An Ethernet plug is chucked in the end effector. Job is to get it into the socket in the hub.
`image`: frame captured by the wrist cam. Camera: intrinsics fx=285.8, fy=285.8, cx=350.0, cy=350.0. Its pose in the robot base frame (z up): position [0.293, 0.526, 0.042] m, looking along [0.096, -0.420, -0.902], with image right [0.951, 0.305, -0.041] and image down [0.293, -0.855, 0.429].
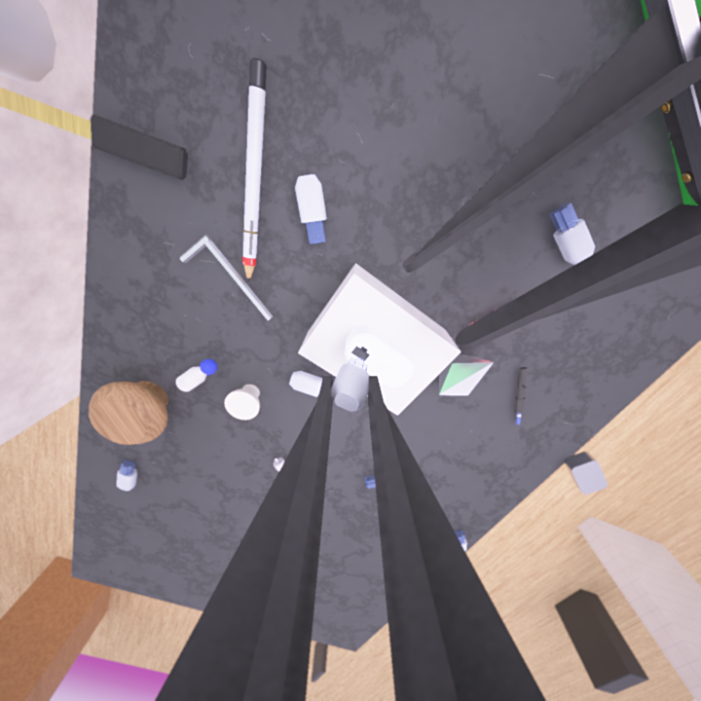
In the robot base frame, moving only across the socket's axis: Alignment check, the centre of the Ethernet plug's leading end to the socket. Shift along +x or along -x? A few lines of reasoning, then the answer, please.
Move right ≈ 1.9 mm, along [0.96, 0.29, 0.00]
Move farther from the camera ≈ 2.1 mm, along [0.29, -0.96, 0.00]
x: 1.9 × 0.96 + 2.1 × 0.29 = 2.4 mm
Answer: +x

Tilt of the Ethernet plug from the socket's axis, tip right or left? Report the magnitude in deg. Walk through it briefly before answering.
Tip at (357, 365)
30 mm back along its center line: (350, 388)
If it were straight, that would be at (356, 392)
The difference has a component of 5.6 px left
At about 1.91 px/mm, that's 5.6 / 1.91 = 2.9 mm
Its tail end leans asin(2.9 / 30) = 6° that way, so its tip points right
Answer: right, 6°

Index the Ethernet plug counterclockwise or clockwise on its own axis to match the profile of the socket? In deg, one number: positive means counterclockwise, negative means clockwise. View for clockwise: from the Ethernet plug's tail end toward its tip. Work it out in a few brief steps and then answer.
Across its tip, its midline runs from (348, 361) to (365, 369)
Matched to the socket, that would run from (349, 359) to (364, 370)
So it's rolled about 12° counterclockwise
Answer: -12

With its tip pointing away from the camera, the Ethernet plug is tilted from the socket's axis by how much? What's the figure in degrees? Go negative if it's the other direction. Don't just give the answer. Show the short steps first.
Tip at (357, 365)
30 mm back along its center line: (350, 388)
If it were straight, that would be at (356, 392)
The difference has a component of 3.5 px closer to the camera
At about 1.61 px/mm, that's 3.5 / 1.61 = 2.2 mm
Its tail end leans asin(2.2 / 30) = 4° that way, so its tip points farther from the camera
Answer: +4

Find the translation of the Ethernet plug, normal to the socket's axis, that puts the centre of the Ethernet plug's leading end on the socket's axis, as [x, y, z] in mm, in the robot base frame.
[2.5, -1.5, 0.0]

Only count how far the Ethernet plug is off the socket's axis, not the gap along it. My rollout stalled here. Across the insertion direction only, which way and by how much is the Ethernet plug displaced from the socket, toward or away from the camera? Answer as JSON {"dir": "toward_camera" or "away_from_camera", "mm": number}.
{"dir": "toward_camera", "mm": 2.1}

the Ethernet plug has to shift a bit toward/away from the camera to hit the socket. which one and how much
away, 2.1 mm

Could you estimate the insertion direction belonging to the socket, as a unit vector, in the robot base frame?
[0.00, 0.00, -1.00]

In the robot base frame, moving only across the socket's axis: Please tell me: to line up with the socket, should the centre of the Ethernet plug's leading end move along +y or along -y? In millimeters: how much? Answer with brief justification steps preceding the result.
Move right ≈ 1.9 mm, along [0.96, 0.29, 0.00]
Move farther from the camera ≈ 2.1 mm, along [0.29, -0.96, 0.00]
y: 1.9 × 0.29 + 2.1 × -0.96 = -1.5 mm
Answer: -y, 1.5 mm
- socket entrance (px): (360, 353)
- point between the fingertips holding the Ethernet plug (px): (350, 386)
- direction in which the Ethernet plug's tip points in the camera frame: [0.14, -0.36, 0.92]
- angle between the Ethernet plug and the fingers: 8°
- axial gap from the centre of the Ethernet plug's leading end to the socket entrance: 20.4 mm
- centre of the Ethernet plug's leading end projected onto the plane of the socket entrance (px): (357, 350)
